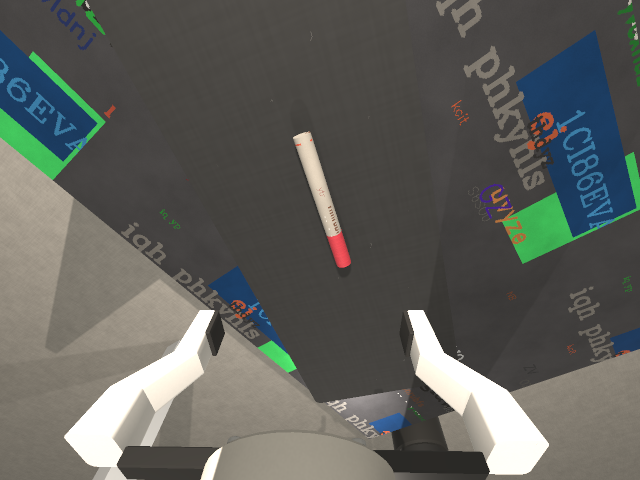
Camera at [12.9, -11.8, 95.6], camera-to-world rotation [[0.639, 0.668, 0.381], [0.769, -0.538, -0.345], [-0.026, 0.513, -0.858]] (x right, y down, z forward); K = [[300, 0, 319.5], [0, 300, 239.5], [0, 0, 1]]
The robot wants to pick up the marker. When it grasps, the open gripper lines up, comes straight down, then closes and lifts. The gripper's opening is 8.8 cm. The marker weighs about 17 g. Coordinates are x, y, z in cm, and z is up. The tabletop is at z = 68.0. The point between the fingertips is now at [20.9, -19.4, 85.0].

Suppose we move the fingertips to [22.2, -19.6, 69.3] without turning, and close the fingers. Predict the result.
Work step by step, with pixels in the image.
Open fingertips: [280, 208] and [372, 207]
Their height above the table: 1.3 cm
Way in: clear.
The fingers overlap it by 0.3 cm from their tips.
They meet a corner or a slope.
That's too steep for friction to hold.
Answer: It slips out of the fingers as they lift.
